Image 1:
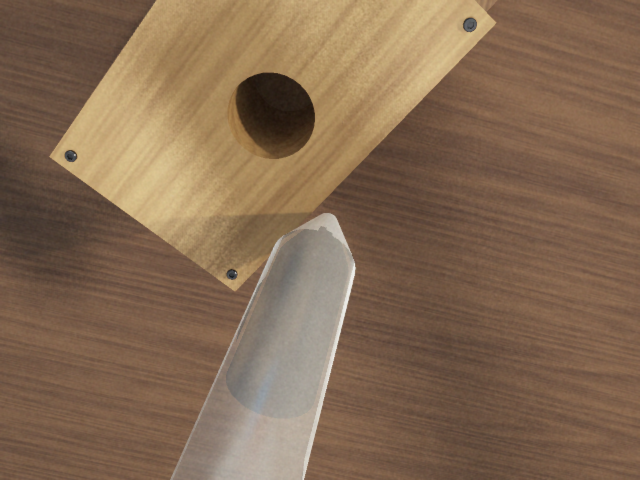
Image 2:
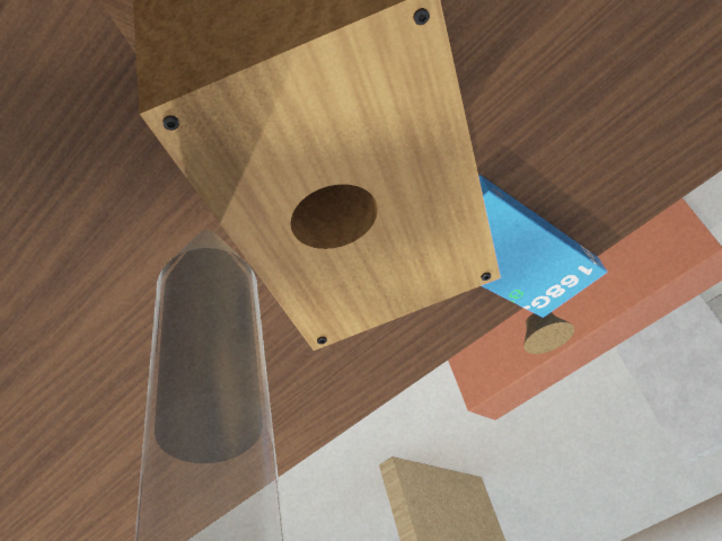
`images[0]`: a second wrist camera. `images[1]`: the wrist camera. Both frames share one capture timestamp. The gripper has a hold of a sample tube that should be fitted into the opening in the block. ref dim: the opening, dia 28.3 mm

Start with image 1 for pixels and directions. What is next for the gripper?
Tilt the sample tube's back end 7 degrees to the right and 11 degrees nearer to the camera, pivoting on its leading end. Move the sample tube 25.4 mm to the left and 31.0 mm nearer to the camera. Then slide it straight in.
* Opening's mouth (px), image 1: (271, 117)
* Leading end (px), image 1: (327, 220)
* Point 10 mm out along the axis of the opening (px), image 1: (267, 126)
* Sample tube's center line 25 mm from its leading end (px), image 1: (312, 265)
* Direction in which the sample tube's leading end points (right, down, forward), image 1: [0.20, -0.59, 0.78]
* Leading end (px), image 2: (207, 239)
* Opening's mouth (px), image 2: (334, 218)
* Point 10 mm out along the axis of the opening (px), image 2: (341, 240)
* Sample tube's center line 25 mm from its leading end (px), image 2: (207, 290)
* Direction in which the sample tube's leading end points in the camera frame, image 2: [-0.19, -0.59, 0.78]
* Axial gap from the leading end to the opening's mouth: 2.2 mm
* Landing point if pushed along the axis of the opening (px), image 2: (206, 234)
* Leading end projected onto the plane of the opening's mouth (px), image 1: (328, 218)
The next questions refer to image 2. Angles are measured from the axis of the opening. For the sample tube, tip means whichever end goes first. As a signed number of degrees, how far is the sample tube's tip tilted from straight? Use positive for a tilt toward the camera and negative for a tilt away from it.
-13°
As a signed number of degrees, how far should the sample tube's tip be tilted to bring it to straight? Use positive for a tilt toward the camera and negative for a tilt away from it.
+13°
